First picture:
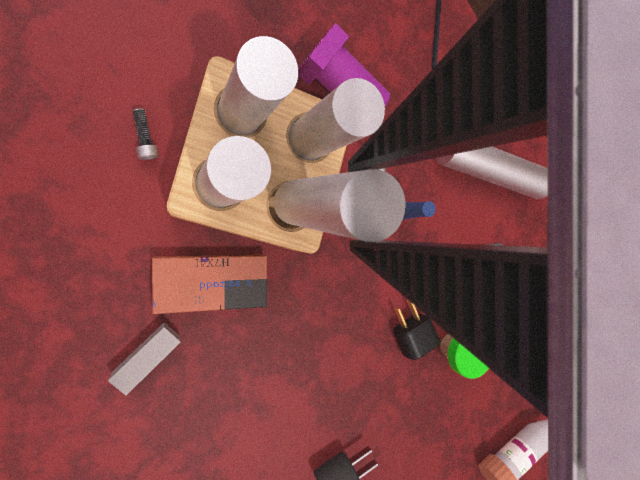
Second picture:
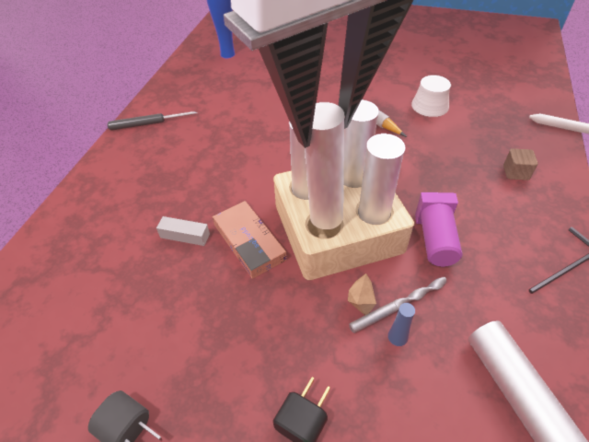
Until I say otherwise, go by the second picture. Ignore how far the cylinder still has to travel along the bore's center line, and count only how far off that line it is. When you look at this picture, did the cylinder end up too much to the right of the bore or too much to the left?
right
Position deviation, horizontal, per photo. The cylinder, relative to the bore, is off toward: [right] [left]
Right
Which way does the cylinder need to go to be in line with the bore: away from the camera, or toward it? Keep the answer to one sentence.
It needs to go toward the camera.
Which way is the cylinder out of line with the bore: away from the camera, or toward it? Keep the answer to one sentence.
It is out of line away from the camera.
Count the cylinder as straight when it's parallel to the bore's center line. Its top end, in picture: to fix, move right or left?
right
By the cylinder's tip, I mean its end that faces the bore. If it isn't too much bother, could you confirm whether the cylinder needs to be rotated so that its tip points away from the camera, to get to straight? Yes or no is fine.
No
